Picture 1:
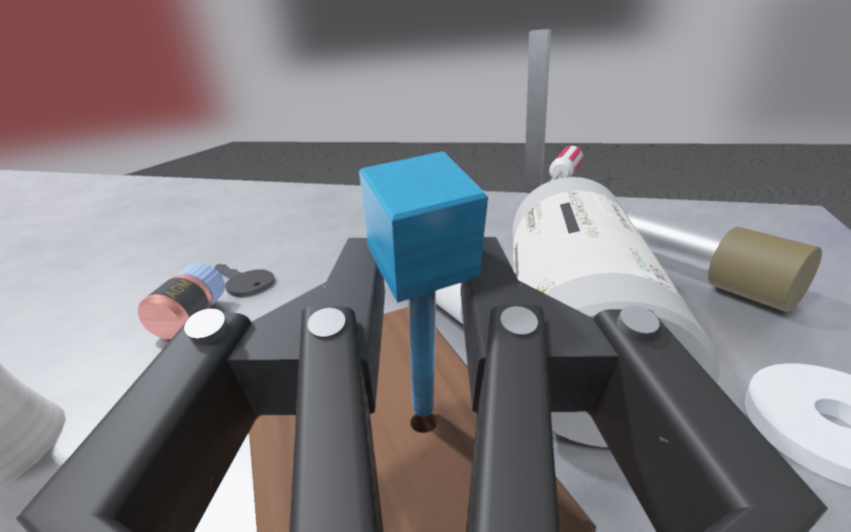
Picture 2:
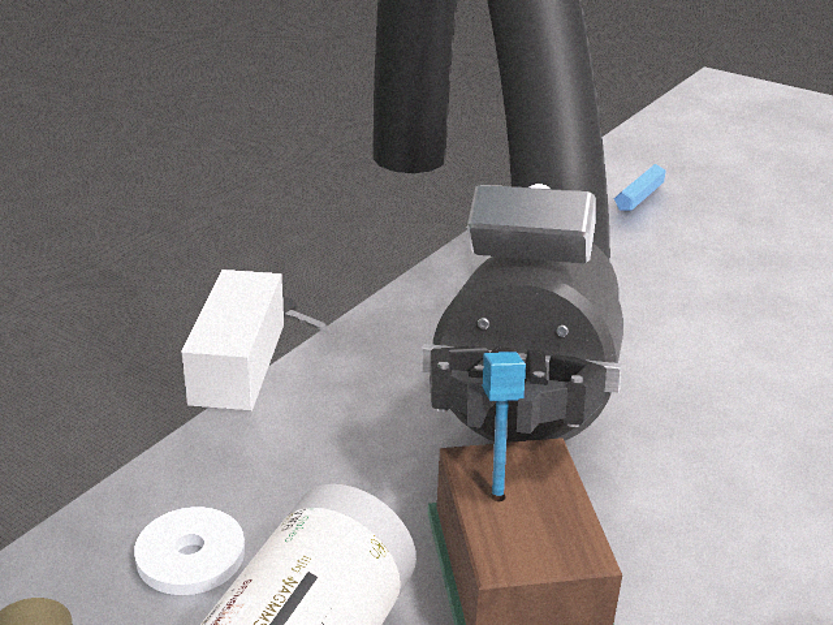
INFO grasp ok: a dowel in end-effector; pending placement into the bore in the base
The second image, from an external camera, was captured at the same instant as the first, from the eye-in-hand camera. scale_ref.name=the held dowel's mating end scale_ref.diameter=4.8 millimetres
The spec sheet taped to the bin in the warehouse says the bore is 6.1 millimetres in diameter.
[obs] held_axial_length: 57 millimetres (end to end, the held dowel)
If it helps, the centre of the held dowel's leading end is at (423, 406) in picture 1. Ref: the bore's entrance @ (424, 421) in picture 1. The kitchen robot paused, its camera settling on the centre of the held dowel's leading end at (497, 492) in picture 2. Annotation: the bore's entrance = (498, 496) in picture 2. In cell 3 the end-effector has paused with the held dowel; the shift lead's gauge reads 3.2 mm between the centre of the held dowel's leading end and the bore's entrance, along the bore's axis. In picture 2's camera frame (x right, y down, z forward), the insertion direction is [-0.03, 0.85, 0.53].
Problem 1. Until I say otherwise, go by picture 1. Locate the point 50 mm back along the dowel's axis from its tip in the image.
(421, 224)

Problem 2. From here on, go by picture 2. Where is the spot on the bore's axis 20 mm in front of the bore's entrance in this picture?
(501, 457)

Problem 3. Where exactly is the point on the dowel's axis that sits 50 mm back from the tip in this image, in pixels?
(503, 375)

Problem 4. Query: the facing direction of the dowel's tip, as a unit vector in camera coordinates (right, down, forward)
[-0.02, 0.95, 0.30]

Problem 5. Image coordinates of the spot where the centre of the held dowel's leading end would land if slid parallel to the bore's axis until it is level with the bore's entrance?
(497, 498)

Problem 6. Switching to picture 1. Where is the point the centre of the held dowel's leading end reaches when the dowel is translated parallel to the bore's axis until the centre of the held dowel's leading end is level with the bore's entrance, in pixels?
(424, 416)

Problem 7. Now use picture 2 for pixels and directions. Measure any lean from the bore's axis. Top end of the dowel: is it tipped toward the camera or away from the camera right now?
away

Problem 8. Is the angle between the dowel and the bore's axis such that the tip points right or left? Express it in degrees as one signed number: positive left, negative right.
-2

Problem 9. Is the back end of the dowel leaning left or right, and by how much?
Left, 2°

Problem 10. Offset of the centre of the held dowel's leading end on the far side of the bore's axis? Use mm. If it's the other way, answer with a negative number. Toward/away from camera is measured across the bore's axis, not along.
-1.4

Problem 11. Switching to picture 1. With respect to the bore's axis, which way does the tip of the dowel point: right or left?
left
